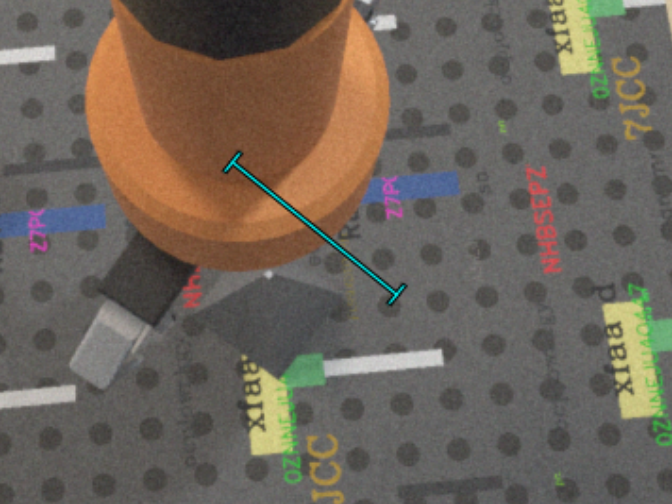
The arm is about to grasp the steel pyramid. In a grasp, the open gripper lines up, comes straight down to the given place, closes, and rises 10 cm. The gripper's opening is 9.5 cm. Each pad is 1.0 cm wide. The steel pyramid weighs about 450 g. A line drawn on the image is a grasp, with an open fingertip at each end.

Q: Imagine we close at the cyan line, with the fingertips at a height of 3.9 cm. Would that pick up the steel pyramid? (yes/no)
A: no
